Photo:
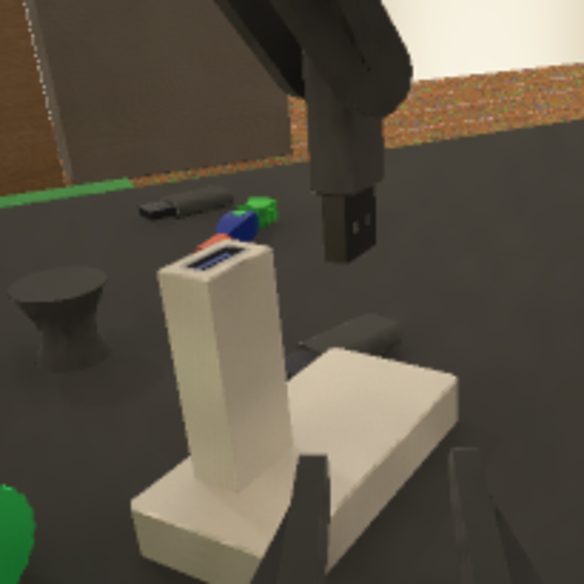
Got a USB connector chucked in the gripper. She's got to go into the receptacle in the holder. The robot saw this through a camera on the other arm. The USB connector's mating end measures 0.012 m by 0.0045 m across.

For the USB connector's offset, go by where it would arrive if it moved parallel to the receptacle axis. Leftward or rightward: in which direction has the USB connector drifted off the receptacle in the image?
Rightward
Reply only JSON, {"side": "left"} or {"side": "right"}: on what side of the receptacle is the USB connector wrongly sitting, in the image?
{"side": "right"}
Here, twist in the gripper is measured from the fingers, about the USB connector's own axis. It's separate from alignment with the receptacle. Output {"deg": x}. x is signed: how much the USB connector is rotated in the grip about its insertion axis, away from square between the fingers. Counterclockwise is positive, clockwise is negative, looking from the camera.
{"deg": 28}
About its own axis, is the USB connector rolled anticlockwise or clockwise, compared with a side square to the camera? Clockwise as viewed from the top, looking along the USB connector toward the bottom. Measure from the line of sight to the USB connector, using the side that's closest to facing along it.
clockwise
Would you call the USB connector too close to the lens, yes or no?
Yes
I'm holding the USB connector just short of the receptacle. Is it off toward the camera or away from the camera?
It's off toward the camera.
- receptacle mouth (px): (216, 257)
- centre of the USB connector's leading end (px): (351, 253)
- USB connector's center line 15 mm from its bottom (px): (348, 167)
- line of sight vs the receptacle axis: 70°
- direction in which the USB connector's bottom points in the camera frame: [-0.01, 0.91, 0.41]
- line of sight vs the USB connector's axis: 72°
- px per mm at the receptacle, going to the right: 5.4
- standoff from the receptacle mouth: 5.0 mm
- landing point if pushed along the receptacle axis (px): (353, 279)
